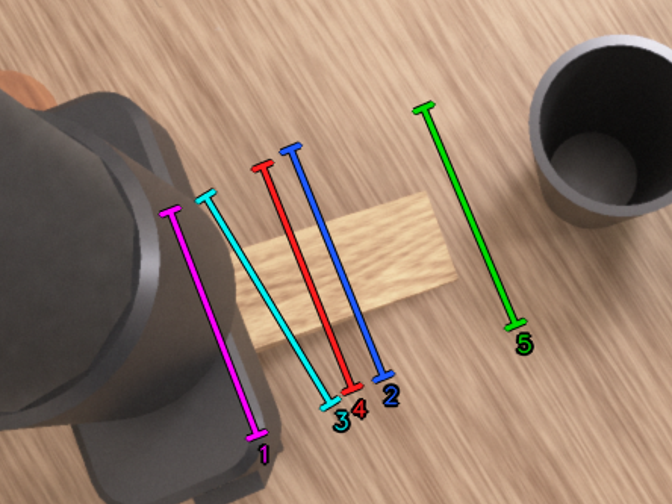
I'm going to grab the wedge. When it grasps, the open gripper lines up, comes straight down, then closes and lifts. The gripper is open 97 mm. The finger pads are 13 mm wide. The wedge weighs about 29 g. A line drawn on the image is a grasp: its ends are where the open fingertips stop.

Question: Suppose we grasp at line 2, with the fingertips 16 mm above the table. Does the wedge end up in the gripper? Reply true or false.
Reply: false
